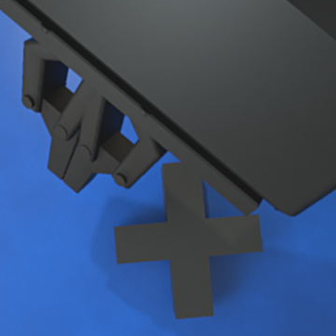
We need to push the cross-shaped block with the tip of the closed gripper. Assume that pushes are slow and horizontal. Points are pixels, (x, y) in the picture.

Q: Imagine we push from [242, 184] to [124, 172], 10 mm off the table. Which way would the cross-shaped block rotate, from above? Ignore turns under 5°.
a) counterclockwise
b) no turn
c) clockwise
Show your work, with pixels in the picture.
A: In the picture, it goes mostly left.
The center of mass is at [186, 238].
The push's line passes above the center of mass.
Pushing left, above the center of mass, turns it counterclockwise.
Answer: a
